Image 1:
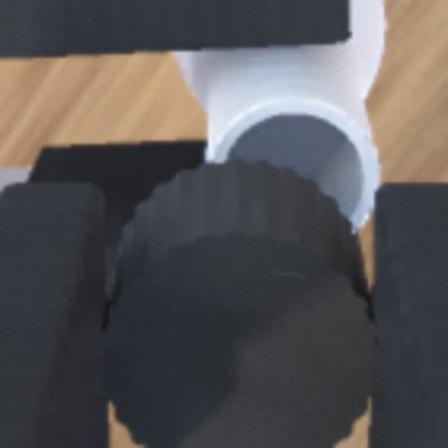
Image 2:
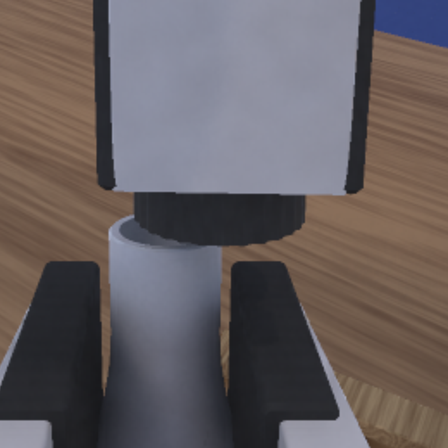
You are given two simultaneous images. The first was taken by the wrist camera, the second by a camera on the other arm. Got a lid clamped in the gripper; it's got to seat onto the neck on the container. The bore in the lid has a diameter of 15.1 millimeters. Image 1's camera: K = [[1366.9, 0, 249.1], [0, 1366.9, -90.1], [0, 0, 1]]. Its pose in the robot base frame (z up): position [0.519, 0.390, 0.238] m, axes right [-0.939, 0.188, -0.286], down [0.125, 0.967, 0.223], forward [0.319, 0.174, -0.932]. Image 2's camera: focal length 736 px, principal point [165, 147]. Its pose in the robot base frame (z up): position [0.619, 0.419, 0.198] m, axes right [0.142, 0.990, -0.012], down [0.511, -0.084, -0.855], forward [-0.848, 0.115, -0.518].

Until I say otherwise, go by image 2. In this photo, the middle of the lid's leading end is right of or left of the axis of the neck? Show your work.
Leading end at [218, 214], neck at [165, 228]
Gap along the axis ≈ 3.2 mm
Pushed straight on, it lands at [218, 242]
Its miss has a component of 52.9 px right
Scale that way ≈ 8.8 px/mm
Offset = 52.9 / 8.8 = 6.0 mm
Answer: right

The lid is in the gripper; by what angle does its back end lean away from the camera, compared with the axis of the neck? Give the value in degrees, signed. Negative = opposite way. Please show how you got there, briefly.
Leading end at [218, 214]
10 mm back along its center line: [220, 125]
If it were straight, that would be at [220, 125]
The difference has a component of 0.0 px towards the camera
At about 2.04 px/mm, that's 0.0 / 2.04 = 0.0 mm
Its back end leans asin(0.0 / 10) = 0° that way
Answer: 0

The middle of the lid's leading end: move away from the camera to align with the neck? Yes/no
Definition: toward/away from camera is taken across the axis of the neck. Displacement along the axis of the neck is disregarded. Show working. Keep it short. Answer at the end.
Image 2: leading end at [218, 214], neck at [165, 228]
Image 1: leading end at [239, 274], neck at [292, 180]
Let g be the gap along the axis, d the offset away from image 2's camera, and s the offset to the right in image 2
s ≈ 6.0 mm
In image 2 it looks 1.5 mm out along the axis: 0.94 g + 0.35 d - 0.01 s = 1.5
In image 1 it looks -4.7 mm across the axis (right is positive): 1.0 d - 0.08 s = -4.7
Solving: g = 3.2 mm, d = -4.2 mm
Answer: yes
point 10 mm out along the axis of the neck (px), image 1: [298, 241]
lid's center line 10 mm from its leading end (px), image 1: [239, 347]
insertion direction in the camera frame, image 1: [-0.01, -0.23, 0.97]
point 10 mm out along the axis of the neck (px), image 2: [165, 145]
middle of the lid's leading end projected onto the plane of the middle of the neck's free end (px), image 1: [238, 254]

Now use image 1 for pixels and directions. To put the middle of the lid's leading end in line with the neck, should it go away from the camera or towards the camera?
towards
